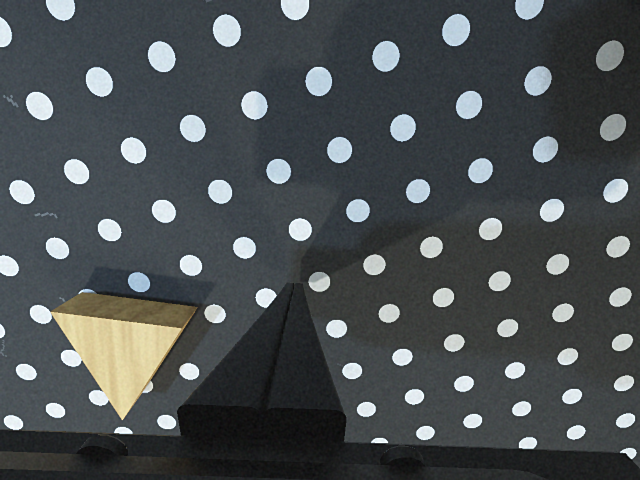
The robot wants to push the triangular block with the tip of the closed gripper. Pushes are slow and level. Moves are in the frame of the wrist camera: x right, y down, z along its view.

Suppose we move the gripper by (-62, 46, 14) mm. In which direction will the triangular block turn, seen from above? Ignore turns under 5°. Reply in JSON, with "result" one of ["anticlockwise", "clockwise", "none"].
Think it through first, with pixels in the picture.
The push goes from (294, 292) to (130, 410).
In the picture, it goes mostly left.
The center of mass is at (130, 343).
The push's line passes below the center of mass.
Pushing left, below the center of mass, turns it clockwise.
Answer: {"result": "clockwise"}
